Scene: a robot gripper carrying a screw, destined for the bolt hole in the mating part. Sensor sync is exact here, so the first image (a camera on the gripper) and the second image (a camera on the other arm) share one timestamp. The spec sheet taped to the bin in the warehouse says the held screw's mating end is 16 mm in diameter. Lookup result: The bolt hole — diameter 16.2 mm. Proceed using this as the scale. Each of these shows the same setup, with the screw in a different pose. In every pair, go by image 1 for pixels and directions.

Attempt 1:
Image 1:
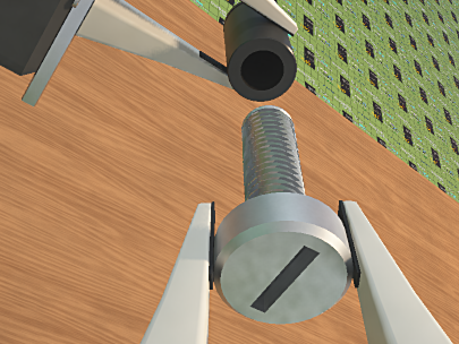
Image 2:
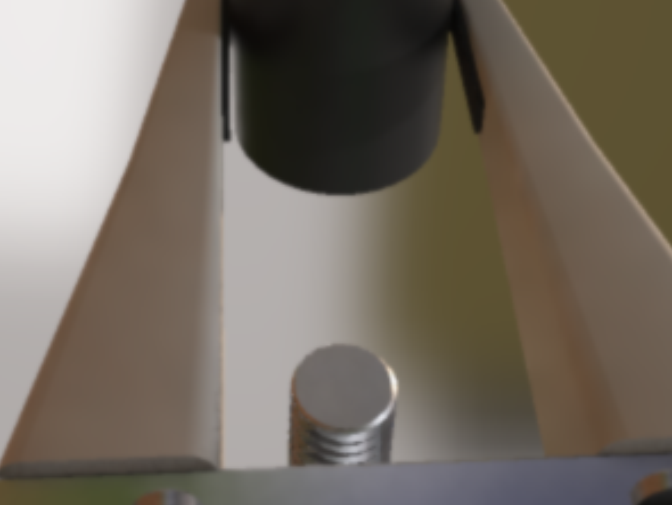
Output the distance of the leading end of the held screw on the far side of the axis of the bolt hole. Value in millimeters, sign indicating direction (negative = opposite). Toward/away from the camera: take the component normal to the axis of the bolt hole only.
-4
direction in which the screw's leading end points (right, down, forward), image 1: [-0.01, -0.58, 0.81]

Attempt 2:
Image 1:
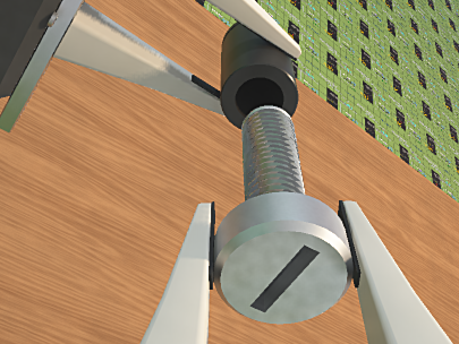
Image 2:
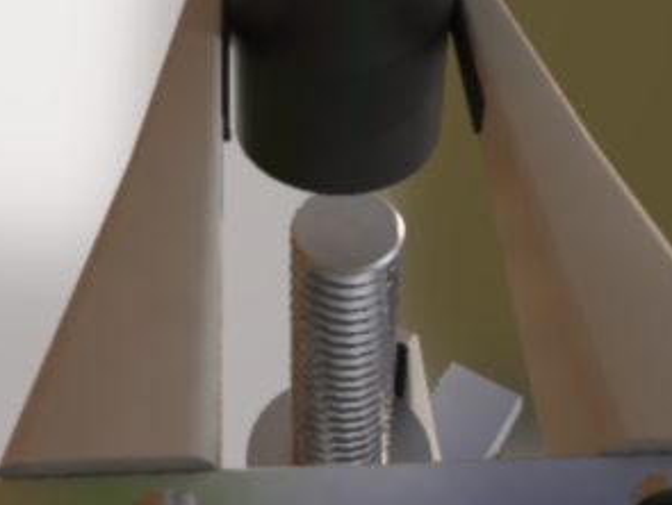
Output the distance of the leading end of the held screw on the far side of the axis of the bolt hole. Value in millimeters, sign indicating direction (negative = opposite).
-1
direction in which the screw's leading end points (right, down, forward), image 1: [-0.01, -0.58, 0.81]

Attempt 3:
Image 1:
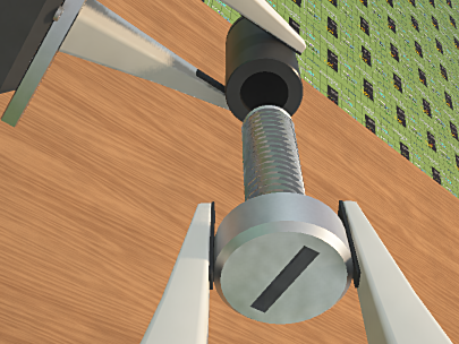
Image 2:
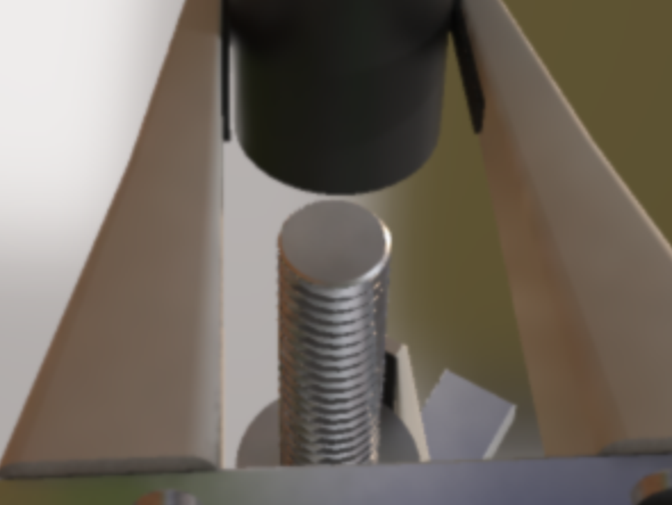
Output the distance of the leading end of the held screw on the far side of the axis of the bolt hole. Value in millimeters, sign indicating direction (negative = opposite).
0
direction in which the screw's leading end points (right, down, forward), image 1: [-0.01, -0.58, 0.81]

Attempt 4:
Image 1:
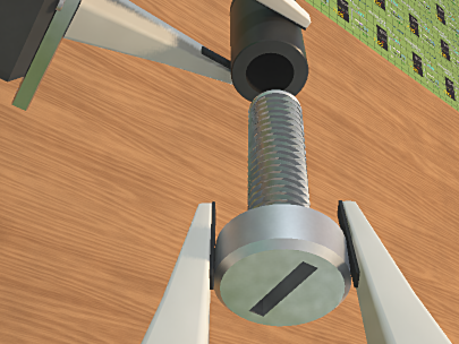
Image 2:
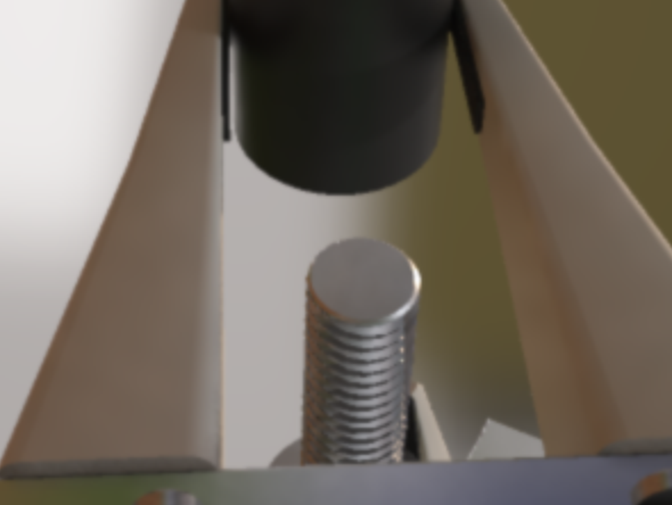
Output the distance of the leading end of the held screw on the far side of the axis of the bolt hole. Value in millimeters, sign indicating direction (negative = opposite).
-5
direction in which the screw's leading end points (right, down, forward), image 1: [0.02, -0.69, 0.73]

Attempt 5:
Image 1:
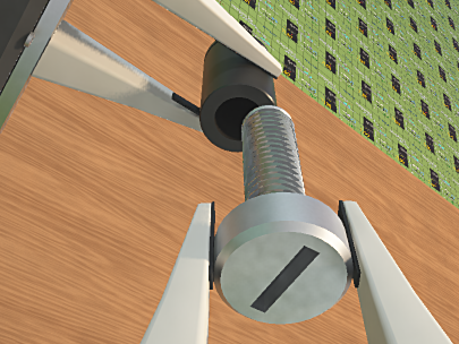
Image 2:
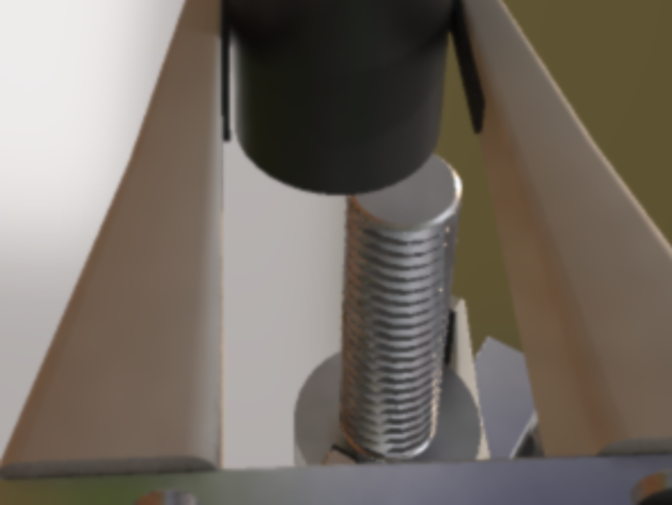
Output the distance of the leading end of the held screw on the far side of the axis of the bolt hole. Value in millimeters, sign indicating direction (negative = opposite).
-5
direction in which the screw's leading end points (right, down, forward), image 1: [-0.01, -0.58, 0.81]
